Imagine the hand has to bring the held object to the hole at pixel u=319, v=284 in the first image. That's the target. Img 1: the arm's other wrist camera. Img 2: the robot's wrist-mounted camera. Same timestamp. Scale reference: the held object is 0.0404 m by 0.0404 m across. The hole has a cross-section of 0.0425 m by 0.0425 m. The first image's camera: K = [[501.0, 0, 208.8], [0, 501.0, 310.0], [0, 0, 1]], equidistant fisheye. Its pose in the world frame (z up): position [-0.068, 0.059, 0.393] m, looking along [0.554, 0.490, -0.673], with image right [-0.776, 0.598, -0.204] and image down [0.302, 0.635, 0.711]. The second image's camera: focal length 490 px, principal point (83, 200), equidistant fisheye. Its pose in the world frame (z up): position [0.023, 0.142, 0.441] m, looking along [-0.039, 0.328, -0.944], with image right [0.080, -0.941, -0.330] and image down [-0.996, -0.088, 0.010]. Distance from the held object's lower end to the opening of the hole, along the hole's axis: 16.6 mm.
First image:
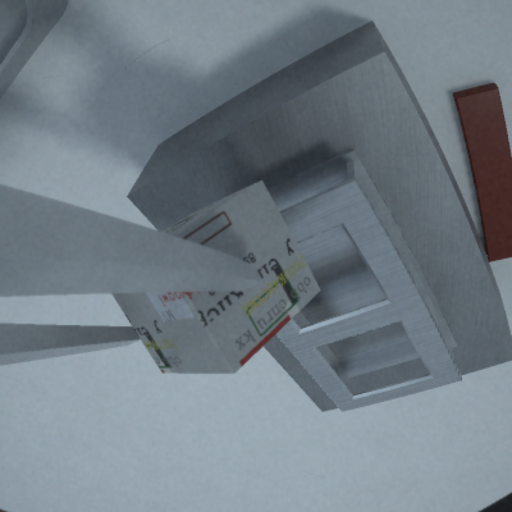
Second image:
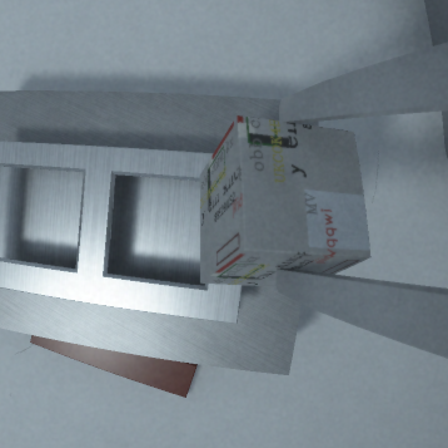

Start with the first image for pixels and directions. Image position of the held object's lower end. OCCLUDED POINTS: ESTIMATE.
(253, 248)
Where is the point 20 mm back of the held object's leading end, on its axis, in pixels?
(215, 276)
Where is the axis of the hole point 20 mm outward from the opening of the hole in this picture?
(316, 319)
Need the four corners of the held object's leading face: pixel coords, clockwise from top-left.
(193, 213), (262, 181), (319, 288), (245, 302)
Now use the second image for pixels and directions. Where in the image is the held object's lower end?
(252, 231)
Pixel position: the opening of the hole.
(159, 229)
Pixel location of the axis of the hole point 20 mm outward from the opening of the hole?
(149, 233)
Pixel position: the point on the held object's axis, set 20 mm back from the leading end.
(273, 213)
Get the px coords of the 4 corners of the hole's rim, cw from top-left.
(114, 174), (215, 182), (204, 286), (105, 274)
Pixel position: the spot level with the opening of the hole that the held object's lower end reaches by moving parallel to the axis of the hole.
(252, 228)
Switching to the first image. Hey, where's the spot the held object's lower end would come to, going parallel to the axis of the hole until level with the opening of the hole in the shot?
(259, 220)
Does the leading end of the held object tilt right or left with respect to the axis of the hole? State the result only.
right
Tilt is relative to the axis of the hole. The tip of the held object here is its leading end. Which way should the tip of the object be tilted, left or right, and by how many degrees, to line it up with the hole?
Left, 30 degrees
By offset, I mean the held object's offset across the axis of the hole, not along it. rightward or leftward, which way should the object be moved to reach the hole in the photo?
rightward
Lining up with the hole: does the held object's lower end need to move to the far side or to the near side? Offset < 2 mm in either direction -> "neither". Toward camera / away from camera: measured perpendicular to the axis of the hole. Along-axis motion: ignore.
far side
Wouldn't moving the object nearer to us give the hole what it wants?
No
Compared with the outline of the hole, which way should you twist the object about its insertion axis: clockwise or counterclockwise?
Twist it clockwise.
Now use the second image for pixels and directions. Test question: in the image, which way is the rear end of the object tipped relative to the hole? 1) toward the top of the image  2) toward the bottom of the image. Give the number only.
1
